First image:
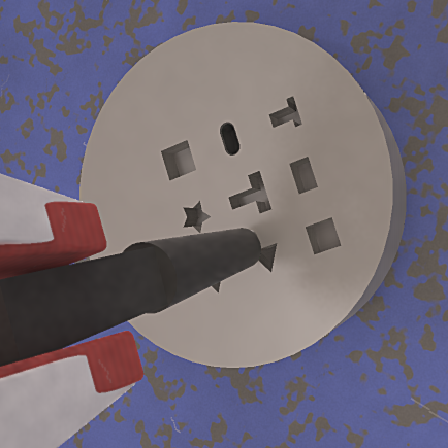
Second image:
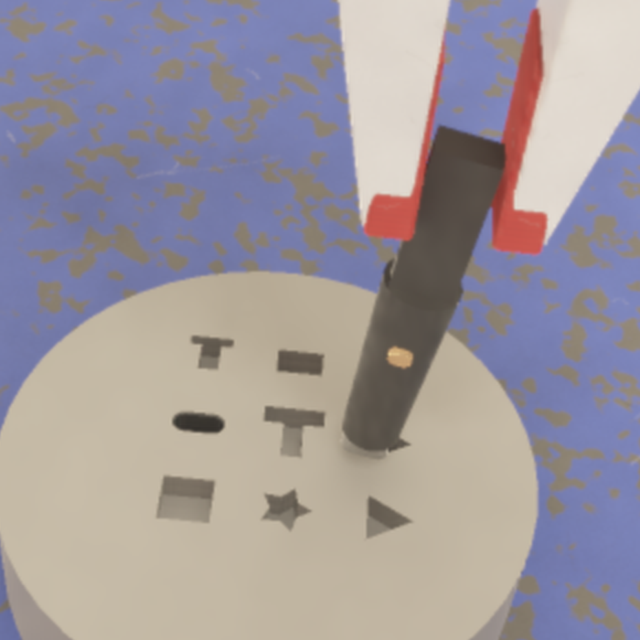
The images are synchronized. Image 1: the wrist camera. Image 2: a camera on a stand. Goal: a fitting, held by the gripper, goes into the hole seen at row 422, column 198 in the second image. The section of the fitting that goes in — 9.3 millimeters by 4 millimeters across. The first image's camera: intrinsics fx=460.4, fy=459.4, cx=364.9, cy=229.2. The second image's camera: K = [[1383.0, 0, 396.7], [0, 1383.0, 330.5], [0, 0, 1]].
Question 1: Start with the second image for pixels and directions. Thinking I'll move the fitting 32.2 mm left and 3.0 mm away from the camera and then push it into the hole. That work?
Not yet. Swing the fitting's back end 6° left, pivoting on its leading end. Roll it 7° counterclockwise, as seen from its back end. Then make that move, and guide it straight in.

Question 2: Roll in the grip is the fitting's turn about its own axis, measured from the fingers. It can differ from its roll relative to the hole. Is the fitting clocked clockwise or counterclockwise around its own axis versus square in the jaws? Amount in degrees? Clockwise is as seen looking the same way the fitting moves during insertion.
7° clockwise
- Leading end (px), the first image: [252, 244]
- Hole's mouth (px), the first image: [229, 138]
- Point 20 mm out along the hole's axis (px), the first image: [189, 123]
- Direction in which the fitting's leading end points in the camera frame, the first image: [0.20, -0.10, 0.97]
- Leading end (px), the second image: [363, 448]
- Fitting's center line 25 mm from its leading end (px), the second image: [393, 365]
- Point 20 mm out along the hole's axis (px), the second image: [201, 353]
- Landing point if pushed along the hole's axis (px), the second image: [363, 450]
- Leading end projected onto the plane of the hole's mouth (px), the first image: [253, 244]
